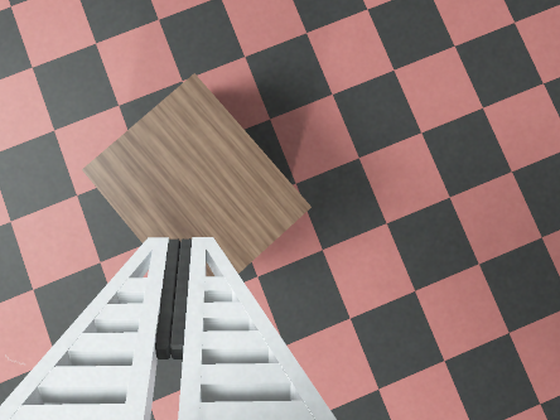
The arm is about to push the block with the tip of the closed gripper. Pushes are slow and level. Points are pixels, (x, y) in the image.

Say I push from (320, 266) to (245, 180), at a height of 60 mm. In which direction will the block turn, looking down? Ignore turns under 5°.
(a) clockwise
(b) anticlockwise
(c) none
b
